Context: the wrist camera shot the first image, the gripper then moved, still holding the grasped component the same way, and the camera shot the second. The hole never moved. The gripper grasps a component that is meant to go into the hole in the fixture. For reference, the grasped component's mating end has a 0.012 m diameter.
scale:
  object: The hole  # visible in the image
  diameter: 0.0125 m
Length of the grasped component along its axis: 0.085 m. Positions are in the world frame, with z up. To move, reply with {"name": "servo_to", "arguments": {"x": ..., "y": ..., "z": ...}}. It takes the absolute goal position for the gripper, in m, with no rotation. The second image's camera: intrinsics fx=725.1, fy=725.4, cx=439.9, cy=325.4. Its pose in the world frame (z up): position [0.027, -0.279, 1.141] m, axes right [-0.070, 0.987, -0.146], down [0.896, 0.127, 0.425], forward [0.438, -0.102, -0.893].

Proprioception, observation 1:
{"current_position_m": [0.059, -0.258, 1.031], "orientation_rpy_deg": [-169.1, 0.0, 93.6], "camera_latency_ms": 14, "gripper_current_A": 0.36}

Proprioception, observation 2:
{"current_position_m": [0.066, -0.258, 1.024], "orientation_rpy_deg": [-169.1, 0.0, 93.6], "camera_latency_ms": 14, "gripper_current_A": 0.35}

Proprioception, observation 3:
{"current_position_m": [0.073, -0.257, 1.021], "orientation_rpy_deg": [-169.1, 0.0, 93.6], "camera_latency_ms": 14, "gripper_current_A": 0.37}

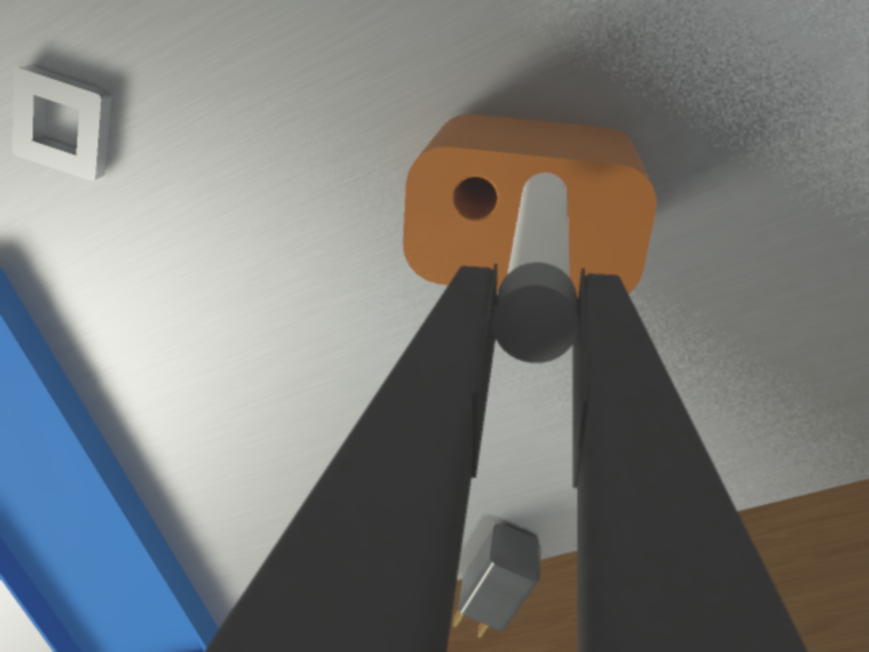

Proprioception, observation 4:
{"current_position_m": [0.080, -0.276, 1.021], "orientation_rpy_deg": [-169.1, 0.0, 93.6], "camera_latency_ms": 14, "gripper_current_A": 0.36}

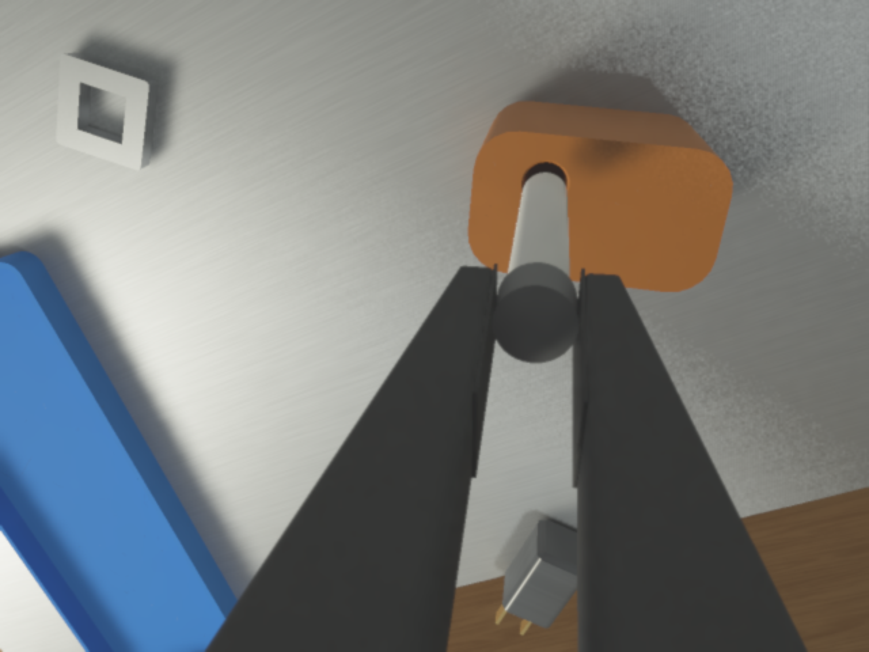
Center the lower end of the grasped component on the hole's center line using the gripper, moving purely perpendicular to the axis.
{"name": "servo_to", "arguments": {"x": 0.080, "y": -0.276, "z": 1.021}}
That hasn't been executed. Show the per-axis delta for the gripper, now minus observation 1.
[0.021, -0.018, -0.010]
